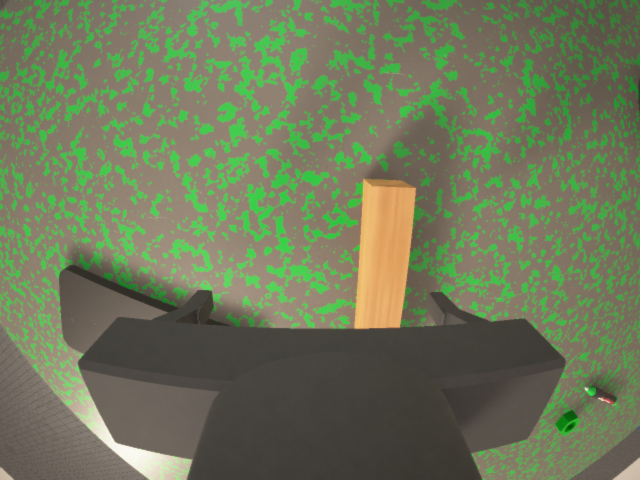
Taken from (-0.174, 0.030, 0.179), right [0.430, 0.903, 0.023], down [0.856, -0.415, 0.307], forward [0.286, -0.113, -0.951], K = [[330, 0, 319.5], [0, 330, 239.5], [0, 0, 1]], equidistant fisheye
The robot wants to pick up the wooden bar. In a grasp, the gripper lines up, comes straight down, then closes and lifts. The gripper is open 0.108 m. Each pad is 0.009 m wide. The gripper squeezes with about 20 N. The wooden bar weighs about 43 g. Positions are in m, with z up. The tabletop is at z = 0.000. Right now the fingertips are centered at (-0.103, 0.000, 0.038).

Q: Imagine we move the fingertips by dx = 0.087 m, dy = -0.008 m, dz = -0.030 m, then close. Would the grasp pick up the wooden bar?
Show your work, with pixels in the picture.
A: Open fingertips: (286, 382) and (436, 377)
Their height above the table: 0.007 m
Way in: clear.
Between the pads: nothing. They close 0.008 m to the side of it.
Answer: No

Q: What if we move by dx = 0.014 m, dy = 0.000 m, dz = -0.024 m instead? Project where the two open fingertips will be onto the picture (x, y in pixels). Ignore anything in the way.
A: (236, 298) and (421, 299)

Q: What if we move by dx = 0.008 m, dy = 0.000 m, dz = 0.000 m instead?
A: (221, 311) and (431, 312)

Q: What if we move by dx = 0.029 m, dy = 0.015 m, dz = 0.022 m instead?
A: (261, 359) and (482, 351)

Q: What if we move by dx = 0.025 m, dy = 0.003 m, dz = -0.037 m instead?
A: (254, 301) and (425, 300)

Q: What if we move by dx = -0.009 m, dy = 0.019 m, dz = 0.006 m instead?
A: (232, 274) and (459, 275)

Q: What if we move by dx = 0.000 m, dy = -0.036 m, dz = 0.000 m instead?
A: (162, 321) and (363, 328)

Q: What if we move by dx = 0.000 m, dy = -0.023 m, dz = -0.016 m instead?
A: (188, 299) and (380, 304)
